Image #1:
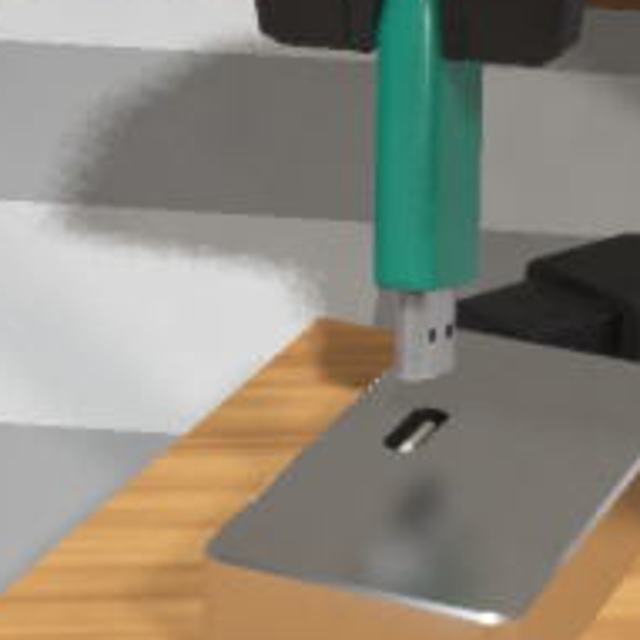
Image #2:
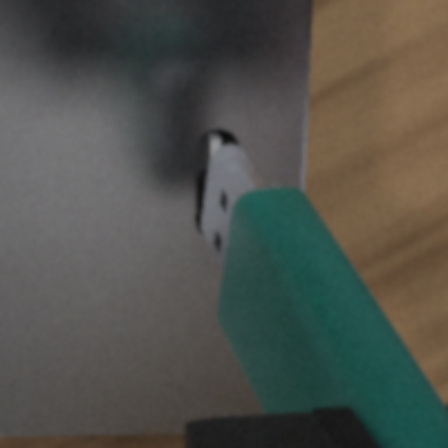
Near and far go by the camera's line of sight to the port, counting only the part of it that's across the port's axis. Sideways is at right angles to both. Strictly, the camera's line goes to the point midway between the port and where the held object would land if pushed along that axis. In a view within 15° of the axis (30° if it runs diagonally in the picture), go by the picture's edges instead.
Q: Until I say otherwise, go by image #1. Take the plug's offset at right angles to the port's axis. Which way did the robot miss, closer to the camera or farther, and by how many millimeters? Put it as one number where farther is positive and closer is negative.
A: -3 mm
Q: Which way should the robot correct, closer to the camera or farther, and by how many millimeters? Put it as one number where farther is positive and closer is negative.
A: +3 mm
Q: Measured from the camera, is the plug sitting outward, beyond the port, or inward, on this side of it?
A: Inward
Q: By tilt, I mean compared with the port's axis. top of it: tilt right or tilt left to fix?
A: right
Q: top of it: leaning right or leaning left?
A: left
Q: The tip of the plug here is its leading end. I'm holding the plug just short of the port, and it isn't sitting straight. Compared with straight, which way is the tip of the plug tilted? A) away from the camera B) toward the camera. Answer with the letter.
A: B
